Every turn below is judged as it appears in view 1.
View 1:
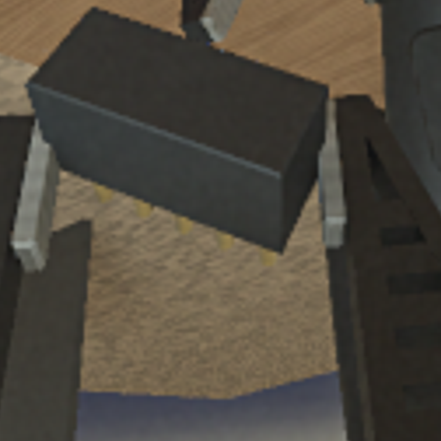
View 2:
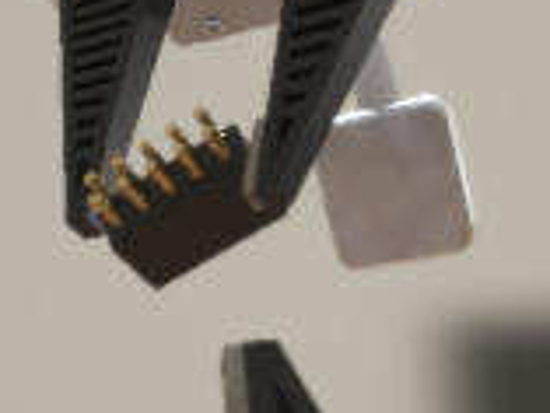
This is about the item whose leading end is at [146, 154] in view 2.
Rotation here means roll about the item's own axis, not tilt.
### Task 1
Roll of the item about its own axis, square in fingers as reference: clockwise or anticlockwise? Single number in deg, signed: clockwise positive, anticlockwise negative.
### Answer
+27
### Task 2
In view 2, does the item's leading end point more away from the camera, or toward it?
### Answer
toward
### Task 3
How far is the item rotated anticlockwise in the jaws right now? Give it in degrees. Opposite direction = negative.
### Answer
-27
